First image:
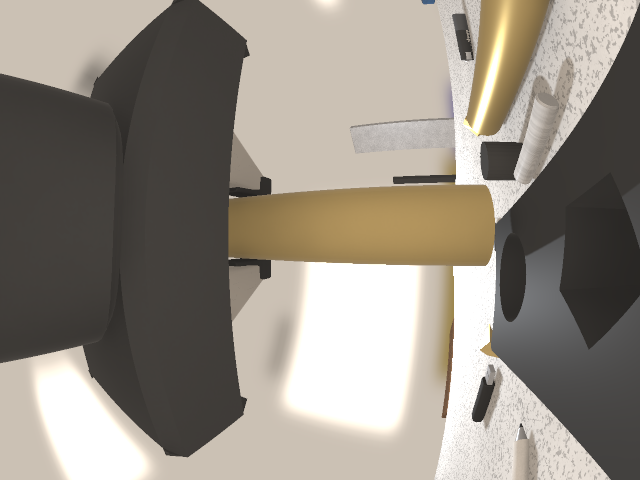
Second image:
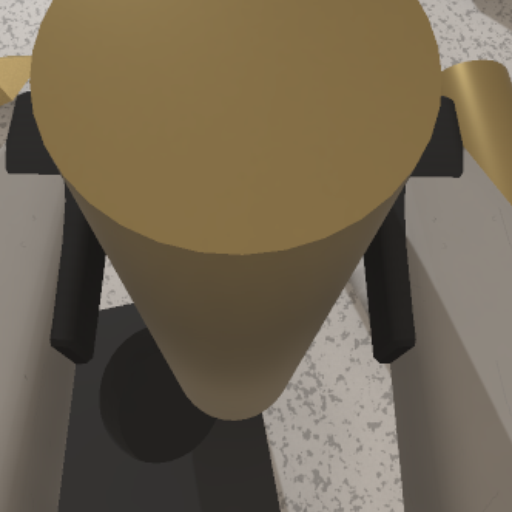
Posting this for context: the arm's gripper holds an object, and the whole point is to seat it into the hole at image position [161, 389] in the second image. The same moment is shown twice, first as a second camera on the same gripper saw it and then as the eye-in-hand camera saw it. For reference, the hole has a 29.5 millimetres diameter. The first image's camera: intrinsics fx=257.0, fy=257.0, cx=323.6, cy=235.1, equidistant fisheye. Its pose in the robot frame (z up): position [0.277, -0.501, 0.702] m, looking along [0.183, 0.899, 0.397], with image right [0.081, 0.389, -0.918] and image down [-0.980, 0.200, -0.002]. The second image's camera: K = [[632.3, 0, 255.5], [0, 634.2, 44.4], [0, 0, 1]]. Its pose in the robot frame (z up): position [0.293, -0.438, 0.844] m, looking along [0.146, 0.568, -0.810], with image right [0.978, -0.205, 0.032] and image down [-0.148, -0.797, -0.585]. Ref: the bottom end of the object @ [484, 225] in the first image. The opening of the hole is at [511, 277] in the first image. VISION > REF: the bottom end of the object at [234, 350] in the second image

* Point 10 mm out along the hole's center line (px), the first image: [483, 277]
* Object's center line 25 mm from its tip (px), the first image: [416, 225]
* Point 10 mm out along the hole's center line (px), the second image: [157, 383]
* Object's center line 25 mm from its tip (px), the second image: [234, 330]
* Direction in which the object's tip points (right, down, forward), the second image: [-0.03, 0.56, 0.83]
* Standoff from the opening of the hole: 9 mm
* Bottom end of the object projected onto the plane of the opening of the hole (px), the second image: [234, 357]
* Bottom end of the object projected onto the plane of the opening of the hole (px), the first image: [506, 225]

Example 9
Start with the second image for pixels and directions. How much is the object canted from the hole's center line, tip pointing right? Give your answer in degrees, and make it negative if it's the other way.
0

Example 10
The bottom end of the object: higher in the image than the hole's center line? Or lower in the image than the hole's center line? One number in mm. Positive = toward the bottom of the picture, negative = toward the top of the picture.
-7

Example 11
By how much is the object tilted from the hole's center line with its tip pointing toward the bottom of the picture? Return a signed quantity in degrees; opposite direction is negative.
-2

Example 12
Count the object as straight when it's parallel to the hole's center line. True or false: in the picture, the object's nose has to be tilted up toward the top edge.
False

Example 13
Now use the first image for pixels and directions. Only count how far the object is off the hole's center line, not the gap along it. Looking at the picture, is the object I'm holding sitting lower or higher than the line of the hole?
higher

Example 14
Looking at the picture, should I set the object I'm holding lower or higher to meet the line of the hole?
lower

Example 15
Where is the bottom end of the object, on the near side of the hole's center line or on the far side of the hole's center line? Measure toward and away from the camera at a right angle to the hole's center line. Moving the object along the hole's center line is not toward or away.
Far side

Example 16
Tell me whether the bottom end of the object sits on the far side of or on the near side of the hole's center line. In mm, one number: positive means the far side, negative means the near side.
6
